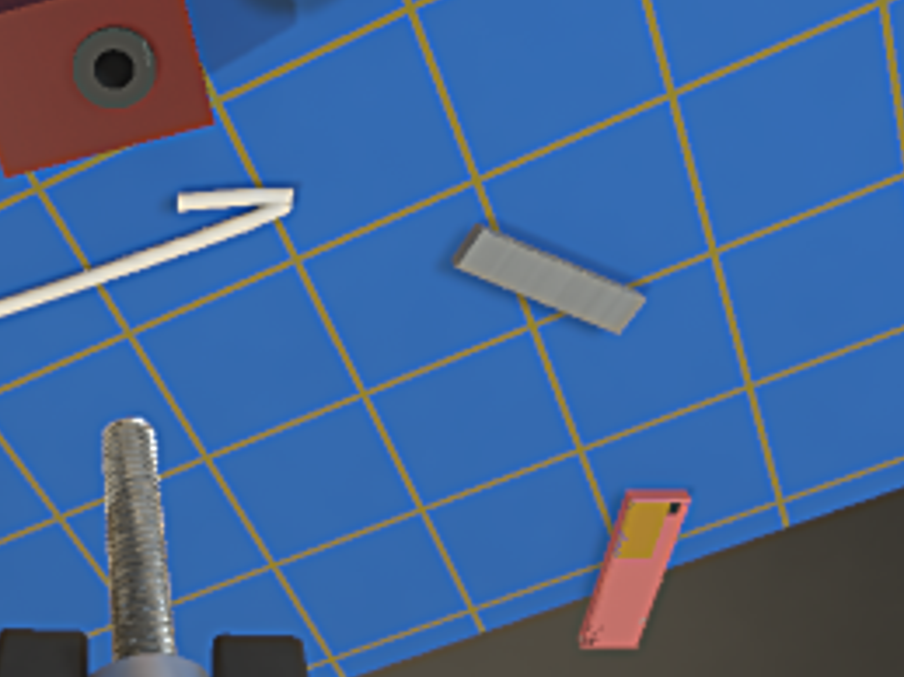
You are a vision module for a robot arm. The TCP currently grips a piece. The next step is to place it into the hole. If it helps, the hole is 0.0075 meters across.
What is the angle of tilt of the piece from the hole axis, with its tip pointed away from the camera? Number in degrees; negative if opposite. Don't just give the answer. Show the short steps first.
If it were straight, the piece would be seen about 39° from end-on
It's seen about 49° from end-on
Its rear end leans 49 - 39 = 10° away from the camera, so its tip points toward the camera
Answer: -10
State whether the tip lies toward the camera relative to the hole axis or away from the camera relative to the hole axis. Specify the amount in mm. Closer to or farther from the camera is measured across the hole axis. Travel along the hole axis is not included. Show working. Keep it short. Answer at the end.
Tip at [127, 433], hole at [114, 69]
Gap along the axis ≈ 82.6 mm
Pushed straight in, it lands at [124, 148]
Its miss has a component of 78.7 px away from the camera
Scale that way ≈ 5.14 px/mm
Offset = 78.7 / 5.14 = 15.3 mm
Answer: 15.3 mm away
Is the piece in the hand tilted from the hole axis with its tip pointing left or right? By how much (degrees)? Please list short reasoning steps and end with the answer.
Tip at [127, 433]
20 mm back along its center line: [139, 593]
If it were straight, that would be at [129, 570]
The difference has a component of 10.2 px right
At about 10.45 px/mm, that's 10.2 / 10.45 = 1.0 mm
Its rear end leans asin(1.0 / 20) = 3° that way, so its tip points left
Answer: 3° left
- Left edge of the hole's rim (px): [93, 69]
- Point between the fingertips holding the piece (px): [149, 656]
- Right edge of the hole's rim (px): [135, 69]
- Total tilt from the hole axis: 10°
